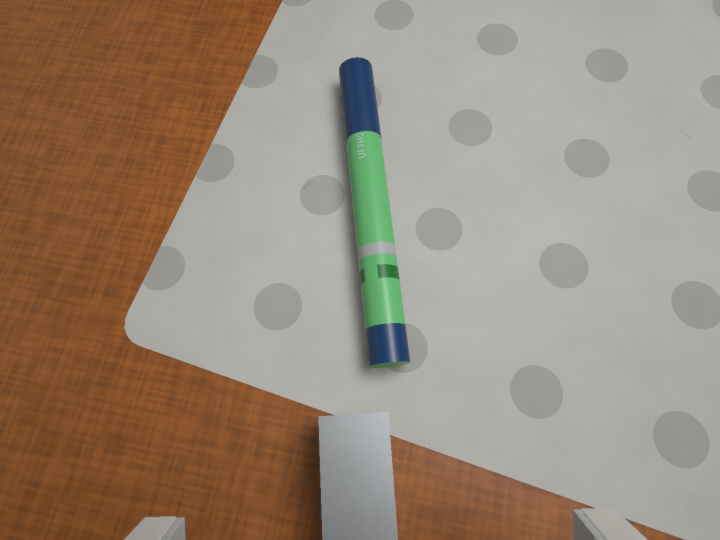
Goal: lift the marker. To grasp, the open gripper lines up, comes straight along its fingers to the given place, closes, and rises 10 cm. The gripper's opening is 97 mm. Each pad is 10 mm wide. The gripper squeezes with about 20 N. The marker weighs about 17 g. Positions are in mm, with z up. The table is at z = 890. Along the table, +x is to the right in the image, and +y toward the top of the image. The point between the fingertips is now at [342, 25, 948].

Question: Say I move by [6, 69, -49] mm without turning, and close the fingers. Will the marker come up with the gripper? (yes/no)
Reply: yes

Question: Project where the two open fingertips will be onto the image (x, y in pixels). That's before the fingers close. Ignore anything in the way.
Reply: [267, 311] and [511, 304]

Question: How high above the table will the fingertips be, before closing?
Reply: 9 mm

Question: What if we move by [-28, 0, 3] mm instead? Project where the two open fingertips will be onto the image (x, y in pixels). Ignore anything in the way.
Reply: [70, 537] and [463, 530]

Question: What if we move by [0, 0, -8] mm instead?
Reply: [196, 528] and [560, 521]

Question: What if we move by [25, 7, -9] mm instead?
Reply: [289, 500] and [646, 493]

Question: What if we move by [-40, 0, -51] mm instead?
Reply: [130, 501] and [399, 495]

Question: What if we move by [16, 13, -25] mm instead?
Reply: [271, 469] and [585, 463]

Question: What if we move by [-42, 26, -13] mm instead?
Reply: [73, 427] and [398, 419]
